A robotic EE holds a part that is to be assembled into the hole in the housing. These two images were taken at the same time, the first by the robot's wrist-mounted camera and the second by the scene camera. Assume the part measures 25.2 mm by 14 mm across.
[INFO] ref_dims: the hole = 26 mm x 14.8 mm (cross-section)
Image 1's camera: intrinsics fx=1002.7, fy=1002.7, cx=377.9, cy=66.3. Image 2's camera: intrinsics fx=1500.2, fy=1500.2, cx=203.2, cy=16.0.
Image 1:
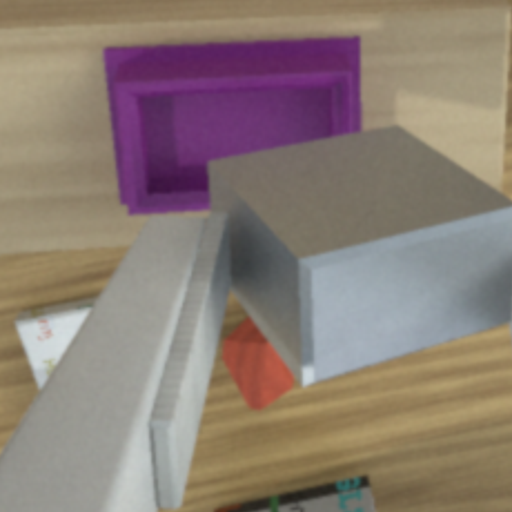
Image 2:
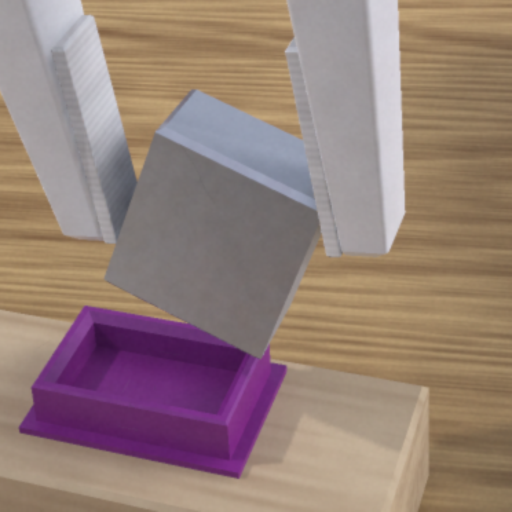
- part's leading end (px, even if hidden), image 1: (305,191)
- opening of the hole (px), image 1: (238,145)
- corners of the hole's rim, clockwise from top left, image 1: (135,101), (332,91), (334,187), (145,199)
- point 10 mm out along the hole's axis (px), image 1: (238,181)
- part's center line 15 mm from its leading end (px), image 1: (359,241)
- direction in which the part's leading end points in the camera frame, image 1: [-0.46, -0.27, 0.85]
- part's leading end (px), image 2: (196,297)
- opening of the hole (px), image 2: (151,360)
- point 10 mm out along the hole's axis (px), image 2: (146,307)
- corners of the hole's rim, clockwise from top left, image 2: (92,316), (247,343), (215,408), (53,376)
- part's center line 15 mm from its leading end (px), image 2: (227,218)
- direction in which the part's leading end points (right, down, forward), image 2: [-0.29, 0.83, 0.48]
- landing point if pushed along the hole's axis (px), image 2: (202,369)
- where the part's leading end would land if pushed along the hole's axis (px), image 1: (299,142)
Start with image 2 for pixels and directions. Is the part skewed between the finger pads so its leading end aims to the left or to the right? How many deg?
28° left
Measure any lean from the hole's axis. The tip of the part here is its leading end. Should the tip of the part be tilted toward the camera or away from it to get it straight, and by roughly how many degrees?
Toward the camera, 4°
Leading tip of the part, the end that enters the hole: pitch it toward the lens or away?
Toward the lens
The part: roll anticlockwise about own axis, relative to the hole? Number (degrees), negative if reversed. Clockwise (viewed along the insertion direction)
-1
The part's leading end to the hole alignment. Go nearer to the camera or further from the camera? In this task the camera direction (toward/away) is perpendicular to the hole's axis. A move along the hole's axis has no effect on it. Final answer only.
further
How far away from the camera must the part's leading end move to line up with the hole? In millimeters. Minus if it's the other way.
3.4
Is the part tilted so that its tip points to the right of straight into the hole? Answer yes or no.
no
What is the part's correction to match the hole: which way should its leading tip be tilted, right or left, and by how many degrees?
Right, 21 degrees
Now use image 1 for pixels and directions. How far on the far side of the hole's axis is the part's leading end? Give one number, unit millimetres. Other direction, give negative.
0.1
